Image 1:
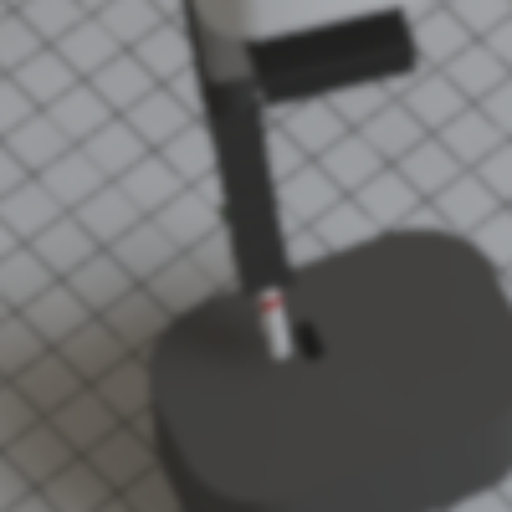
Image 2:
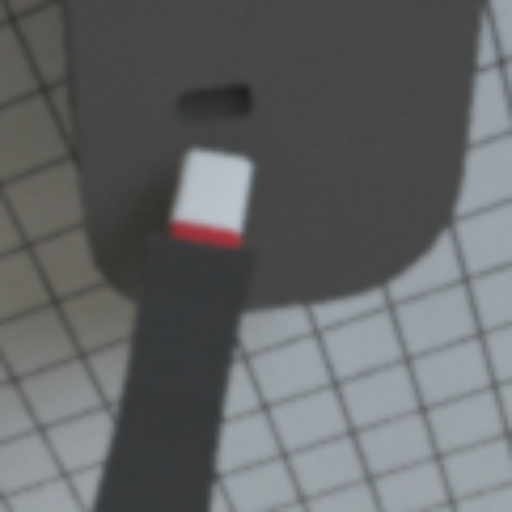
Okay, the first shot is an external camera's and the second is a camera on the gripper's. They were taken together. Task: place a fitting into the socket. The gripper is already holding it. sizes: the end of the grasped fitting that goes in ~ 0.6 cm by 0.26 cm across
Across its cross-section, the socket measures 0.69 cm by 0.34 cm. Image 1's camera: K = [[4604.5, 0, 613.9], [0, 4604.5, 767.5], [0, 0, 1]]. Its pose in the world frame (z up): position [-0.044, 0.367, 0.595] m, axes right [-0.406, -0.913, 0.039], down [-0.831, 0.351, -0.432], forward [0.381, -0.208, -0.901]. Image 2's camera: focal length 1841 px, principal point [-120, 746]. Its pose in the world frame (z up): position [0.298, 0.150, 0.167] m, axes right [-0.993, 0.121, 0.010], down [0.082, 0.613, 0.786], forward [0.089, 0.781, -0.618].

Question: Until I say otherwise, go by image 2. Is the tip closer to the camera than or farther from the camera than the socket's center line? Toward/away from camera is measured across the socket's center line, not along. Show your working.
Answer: Image 2: tip at [217, 166], socket at [214, 104]
Image 1: tip at [277, 343], socket at [308, 340]
Let g be the gap along the axis, d the offset away from image 2's camera, and s the offset to the right in image 2
s ≈ -0.9 mm
In image 2 it looks 5.2 mm out along the axis: 0.56 g + 0.83 d = 5.2
In image 1 it looks -0.2 mm out along the axis: 0.51 g - 0.45 d - 0.73 s = -0.2
Solving: g = 2.4 mm, d = 4.6 mm
Answer: Farther

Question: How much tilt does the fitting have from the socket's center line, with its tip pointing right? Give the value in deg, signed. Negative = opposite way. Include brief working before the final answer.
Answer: Tip at [217, 166]
30 mm back along its center line: [173, 393]
If it were straight, that would be at [262, 386]
The difference has a component of 88.9 px left
At about 12.66 px/mm, that's 88.9 / 12.66 = 7.0 mm
Its tail end leans asin(7.0 / 30) = 13° that way, so its tip points right
Answer: 13
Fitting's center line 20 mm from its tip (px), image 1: [258, 246]
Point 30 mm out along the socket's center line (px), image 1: [303, 229]
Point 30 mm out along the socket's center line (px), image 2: [261, 320]
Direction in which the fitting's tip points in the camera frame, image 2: [0.22, -0.79, 0.57]
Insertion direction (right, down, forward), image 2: [-0.01, -0.79, 0.62]
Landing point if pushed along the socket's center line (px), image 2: [214, 150]
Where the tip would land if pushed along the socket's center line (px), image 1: [277, 351]
